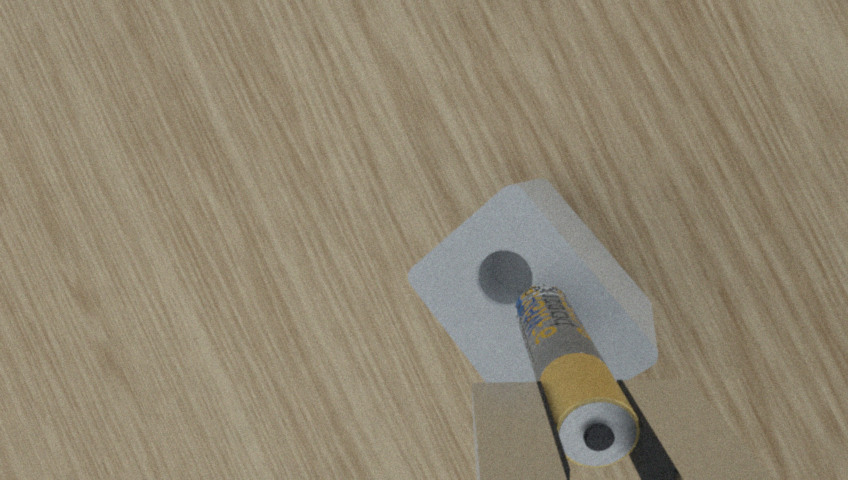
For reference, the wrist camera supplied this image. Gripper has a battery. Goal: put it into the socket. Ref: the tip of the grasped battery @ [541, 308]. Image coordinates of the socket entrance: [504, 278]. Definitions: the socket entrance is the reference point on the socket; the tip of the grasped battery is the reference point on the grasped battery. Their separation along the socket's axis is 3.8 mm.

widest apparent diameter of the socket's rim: 56 px
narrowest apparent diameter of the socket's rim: 52 px
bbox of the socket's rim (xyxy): [477, 250, 532, 304]
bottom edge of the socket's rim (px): [503, 304]
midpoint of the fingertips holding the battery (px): [577, 402]
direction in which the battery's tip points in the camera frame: [0.04, -0.30, 0.95]
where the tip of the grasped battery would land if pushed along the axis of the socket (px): [544, 304]
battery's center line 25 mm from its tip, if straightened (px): [522, 340]
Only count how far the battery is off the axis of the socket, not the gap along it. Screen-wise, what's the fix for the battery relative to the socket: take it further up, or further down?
Take it further up on the screen.
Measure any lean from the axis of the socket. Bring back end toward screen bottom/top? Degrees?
Toward screen top, 7.3°
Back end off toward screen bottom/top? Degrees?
Toward screen bottom, 7.3°
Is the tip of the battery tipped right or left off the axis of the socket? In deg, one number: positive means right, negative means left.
-20.5
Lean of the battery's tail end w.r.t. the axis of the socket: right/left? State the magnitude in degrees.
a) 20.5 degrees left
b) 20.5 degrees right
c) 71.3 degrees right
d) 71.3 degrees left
b
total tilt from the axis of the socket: 21.8 degrees
